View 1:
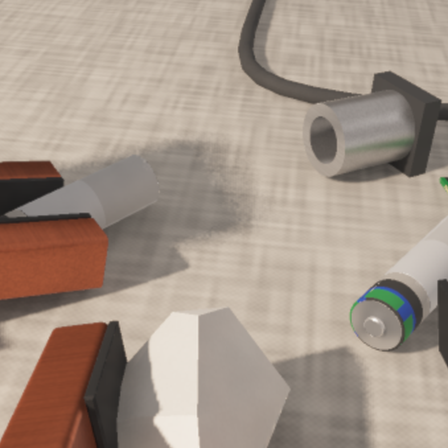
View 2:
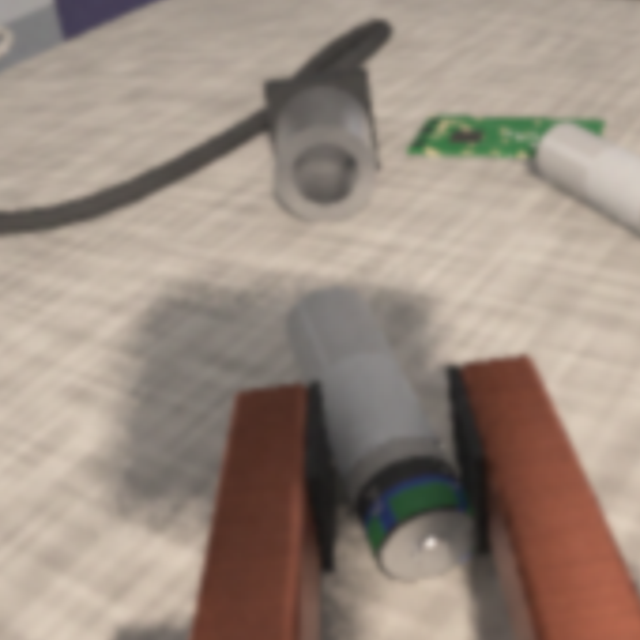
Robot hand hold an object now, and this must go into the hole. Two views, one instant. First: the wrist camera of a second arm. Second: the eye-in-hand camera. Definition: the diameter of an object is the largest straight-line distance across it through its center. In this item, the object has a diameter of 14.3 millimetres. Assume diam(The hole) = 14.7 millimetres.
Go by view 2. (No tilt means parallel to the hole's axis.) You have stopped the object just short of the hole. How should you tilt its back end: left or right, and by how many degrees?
Left, 14°
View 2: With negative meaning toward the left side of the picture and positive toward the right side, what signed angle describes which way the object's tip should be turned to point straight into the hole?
+14°
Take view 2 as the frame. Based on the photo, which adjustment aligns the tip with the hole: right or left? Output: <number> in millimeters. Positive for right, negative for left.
1.1
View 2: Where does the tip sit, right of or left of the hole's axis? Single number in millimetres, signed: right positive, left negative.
-1.1
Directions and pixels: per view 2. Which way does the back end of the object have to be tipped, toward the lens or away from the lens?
Toward the lens
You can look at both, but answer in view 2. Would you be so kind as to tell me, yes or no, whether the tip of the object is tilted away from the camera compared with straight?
No
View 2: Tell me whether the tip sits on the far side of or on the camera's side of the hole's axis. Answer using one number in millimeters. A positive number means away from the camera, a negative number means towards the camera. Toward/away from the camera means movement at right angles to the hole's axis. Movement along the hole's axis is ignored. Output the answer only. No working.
0.4
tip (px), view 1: (144, 178)
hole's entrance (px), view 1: (323, 140)
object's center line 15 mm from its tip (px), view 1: (99, 200)
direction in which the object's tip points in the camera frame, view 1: [0.73, -0.47, 0.49]
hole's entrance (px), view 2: (325, 174)
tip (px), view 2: (326, 321)
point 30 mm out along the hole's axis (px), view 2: (328, 236)
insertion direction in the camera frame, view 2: [-0.03, -0.58, 0.82]
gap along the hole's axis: 59.6 mm
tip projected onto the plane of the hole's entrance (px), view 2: (320, 176)
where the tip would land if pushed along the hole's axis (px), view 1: (320, 139)
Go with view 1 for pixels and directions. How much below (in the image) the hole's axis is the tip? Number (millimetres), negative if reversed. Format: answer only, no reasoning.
-0.3
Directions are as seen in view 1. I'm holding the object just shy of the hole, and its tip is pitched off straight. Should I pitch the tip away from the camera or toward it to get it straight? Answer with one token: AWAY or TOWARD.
TOWARD
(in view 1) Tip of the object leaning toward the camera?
No
